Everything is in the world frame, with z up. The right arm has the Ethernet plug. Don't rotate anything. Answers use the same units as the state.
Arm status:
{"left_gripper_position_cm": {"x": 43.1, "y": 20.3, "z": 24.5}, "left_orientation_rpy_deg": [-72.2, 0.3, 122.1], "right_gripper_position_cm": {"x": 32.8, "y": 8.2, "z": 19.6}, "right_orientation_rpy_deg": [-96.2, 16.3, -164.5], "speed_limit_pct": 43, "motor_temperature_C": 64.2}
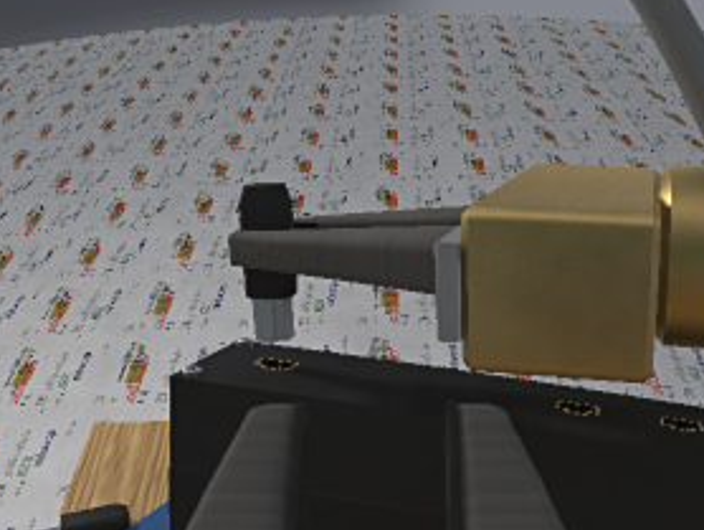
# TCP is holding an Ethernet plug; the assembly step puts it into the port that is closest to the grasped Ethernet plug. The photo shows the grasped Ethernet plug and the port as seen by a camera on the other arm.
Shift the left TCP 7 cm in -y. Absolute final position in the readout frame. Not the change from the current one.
{"x": 43.1, "y": 13.3, "z": 24.5}
